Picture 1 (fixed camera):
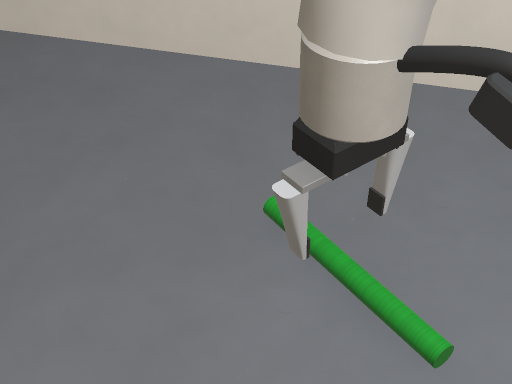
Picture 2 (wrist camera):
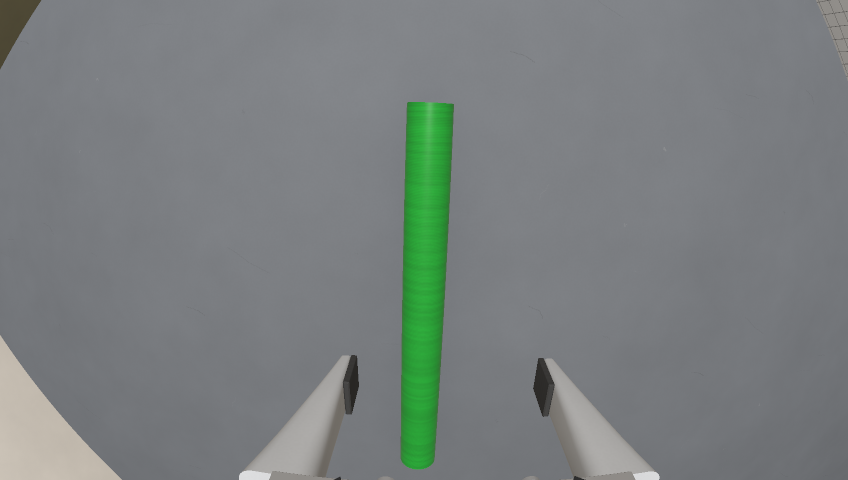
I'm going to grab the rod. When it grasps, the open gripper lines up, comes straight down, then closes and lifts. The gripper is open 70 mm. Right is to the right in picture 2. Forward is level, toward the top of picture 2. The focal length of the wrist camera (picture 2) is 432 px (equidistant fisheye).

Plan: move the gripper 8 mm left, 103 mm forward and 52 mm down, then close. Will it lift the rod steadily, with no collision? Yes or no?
Yes

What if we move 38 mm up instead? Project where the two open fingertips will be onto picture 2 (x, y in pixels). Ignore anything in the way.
(341, 434) and (557, 435)

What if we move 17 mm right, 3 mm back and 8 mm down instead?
(402, 368) and (568, 368)
